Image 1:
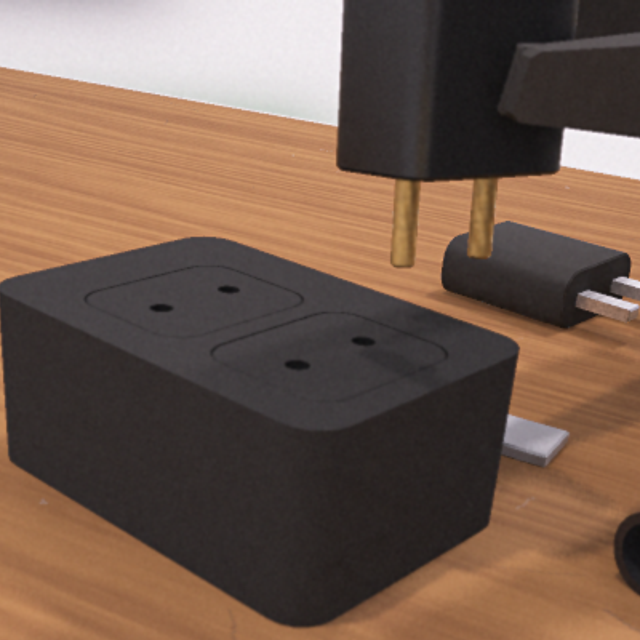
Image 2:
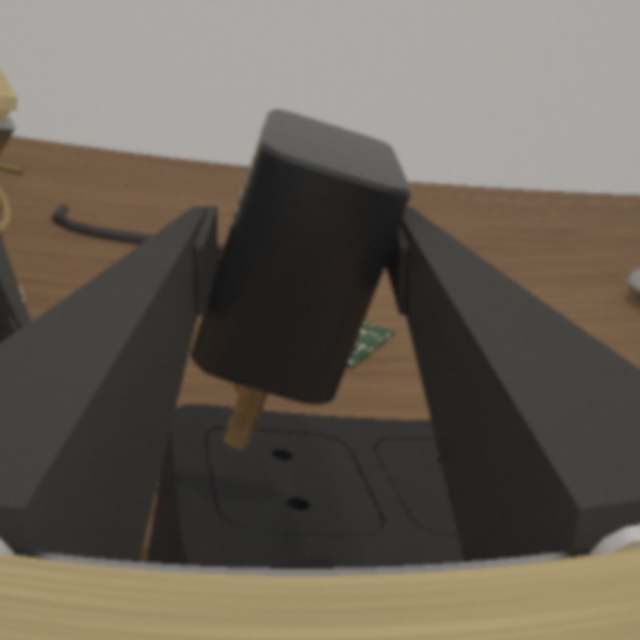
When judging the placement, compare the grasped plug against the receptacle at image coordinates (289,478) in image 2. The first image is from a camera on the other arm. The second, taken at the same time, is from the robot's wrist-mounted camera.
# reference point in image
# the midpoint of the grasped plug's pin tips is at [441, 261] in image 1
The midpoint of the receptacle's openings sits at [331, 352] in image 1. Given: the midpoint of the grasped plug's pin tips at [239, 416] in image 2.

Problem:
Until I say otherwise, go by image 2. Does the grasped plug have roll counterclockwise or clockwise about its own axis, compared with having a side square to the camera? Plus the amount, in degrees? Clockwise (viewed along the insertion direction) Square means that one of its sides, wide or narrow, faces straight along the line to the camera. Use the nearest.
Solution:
Counterclockwise, 5°
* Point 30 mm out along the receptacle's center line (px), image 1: [345, 194]
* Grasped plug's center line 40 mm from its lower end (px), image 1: [460, 21]
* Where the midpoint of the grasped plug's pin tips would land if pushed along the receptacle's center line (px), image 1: [428, 362]
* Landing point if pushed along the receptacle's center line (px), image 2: [222, 502]
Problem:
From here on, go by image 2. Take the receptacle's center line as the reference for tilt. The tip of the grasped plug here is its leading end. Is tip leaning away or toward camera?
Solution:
away
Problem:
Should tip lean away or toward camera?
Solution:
toward
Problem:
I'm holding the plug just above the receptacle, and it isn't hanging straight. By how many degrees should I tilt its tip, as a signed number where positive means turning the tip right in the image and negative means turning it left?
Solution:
7°
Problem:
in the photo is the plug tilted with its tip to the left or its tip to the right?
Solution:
left
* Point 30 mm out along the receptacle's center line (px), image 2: [318, 349]
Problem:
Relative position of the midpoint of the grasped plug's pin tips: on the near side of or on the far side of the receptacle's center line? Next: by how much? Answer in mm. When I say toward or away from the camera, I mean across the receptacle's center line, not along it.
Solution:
Near side, 14.2 mm
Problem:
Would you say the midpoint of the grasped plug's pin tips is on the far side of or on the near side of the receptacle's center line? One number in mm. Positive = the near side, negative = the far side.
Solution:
14.2
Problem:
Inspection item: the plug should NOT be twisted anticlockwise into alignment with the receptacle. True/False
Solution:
False
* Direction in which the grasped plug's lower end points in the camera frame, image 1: [-0.03, 0.93, 0.36]
